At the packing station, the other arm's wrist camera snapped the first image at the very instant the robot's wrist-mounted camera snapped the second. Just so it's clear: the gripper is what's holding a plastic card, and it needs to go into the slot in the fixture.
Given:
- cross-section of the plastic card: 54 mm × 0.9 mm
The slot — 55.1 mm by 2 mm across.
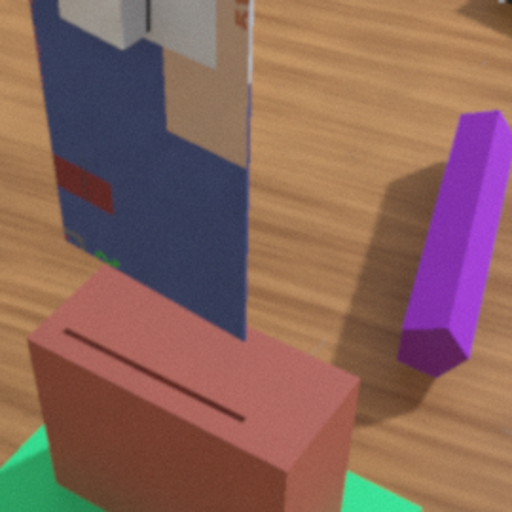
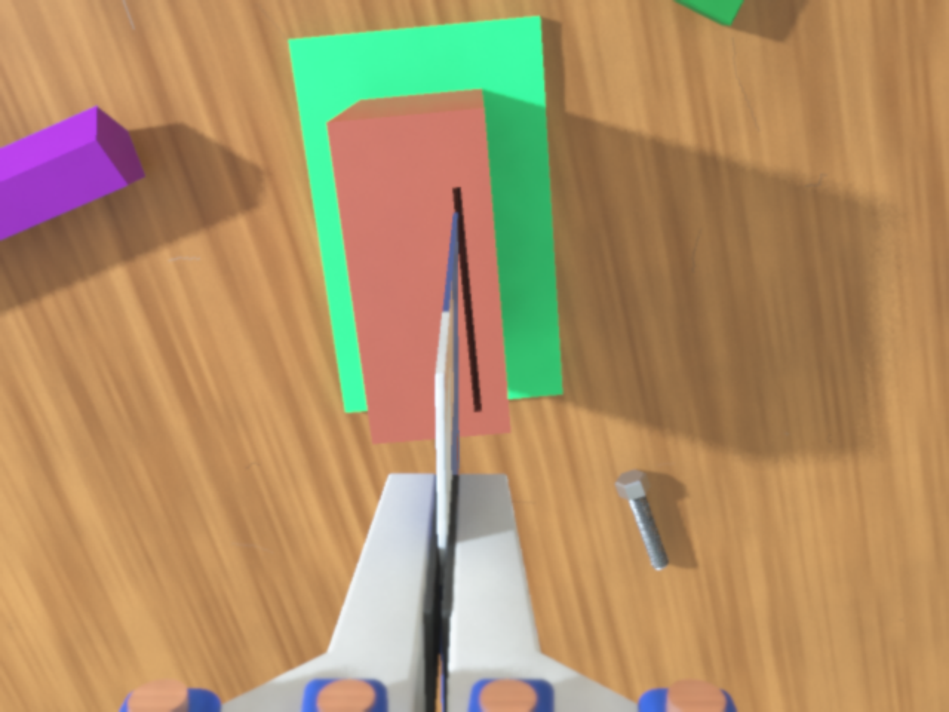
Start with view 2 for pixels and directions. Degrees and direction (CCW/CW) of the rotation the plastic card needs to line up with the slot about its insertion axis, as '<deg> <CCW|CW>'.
5 CCW

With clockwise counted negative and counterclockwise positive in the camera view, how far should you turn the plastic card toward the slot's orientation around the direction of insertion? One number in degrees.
+5°

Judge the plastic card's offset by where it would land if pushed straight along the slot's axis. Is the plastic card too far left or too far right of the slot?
left

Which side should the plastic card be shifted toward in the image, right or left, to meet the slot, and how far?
Right, 2.2 mm
